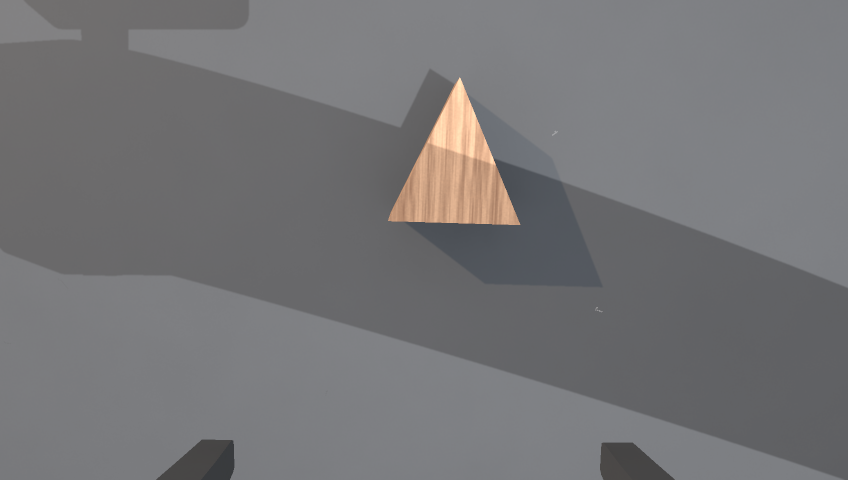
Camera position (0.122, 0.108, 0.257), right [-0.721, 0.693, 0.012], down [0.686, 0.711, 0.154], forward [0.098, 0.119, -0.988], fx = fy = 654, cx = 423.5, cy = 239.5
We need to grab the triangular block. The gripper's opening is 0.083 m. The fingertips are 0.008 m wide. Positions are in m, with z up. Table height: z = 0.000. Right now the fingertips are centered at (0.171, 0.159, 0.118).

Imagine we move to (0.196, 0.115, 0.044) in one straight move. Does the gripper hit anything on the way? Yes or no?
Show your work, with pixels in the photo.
Path of the gripper's tip: (418, 454) to (271, 308)
Height above the table: 0.118 m to 0.044 m
Nothing is in the way.
Answer: No

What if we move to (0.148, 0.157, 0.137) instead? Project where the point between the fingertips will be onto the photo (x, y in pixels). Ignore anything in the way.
(496, 414)
